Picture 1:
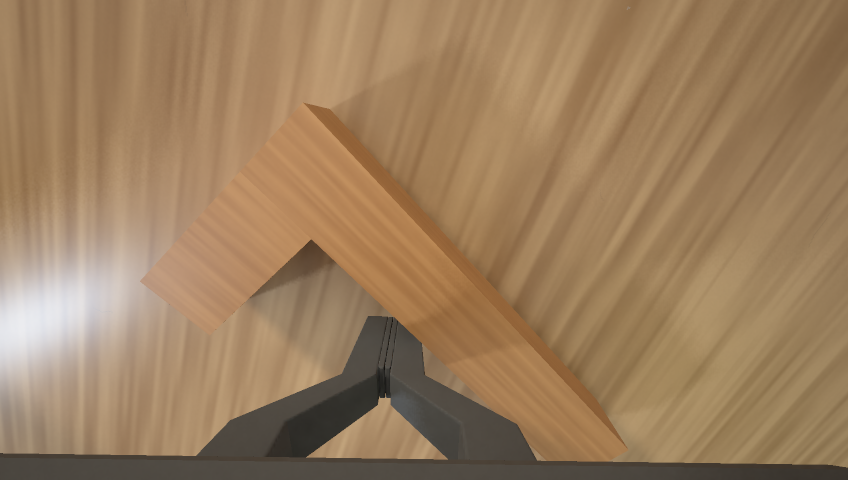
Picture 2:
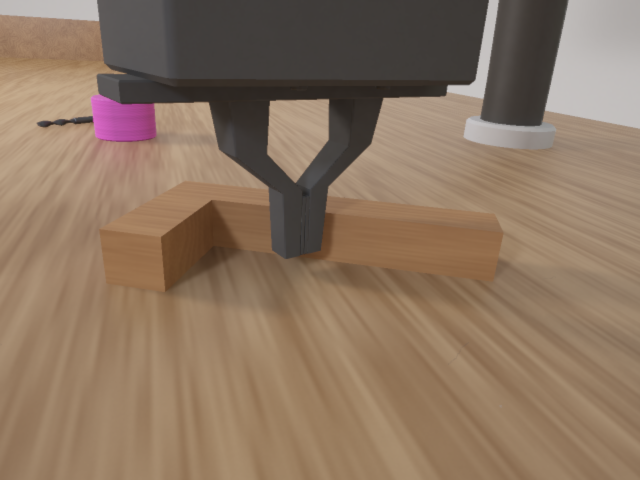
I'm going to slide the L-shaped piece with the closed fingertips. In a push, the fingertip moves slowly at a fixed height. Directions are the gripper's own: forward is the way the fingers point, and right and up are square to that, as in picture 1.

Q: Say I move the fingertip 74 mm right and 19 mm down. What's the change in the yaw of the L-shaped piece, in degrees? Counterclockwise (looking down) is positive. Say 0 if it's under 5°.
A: 19

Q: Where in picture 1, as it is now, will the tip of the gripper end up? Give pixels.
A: (604, 378)

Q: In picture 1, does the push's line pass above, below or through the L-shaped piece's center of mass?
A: Below it

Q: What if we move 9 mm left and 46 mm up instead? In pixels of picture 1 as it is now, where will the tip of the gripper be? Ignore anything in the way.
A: (360, 193)

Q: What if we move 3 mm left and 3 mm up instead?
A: (383, 320)

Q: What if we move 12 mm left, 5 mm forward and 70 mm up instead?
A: (346, 101)
